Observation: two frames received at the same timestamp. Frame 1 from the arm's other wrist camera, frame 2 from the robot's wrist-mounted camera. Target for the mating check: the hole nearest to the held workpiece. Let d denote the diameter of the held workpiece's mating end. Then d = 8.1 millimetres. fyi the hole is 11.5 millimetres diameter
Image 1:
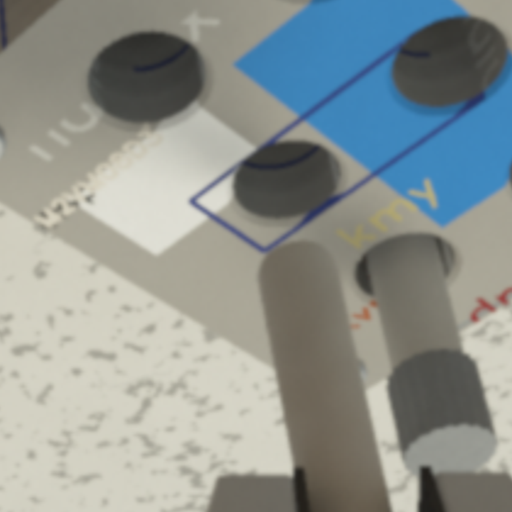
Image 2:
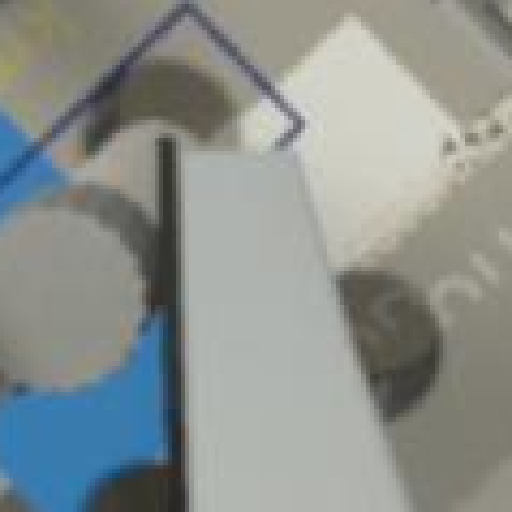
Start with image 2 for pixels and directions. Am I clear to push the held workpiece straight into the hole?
Yes. It's lined up and straight, so slide it straight in.
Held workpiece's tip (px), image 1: [295, 265]
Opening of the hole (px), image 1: [287, 184]
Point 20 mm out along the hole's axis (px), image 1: [317, 333]
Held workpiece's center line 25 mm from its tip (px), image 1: [338, 469]
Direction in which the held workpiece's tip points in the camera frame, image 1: [-0.12, -0.84, 0.53]
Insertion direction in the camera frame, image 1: [-0.12, -0.84, 0.53]
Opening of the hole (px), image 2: [161, 142]
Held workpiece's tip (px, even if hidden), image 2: [156, 177]
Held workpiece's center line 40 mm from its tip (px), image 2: [67, 282]
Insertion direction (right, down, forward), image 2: [0.13, -0.14, 0.98]
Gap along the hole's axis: 12 mm
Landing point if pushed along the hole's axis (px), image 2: [175, 154]
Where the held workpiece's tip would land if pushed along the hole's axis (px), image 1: [278, 179]
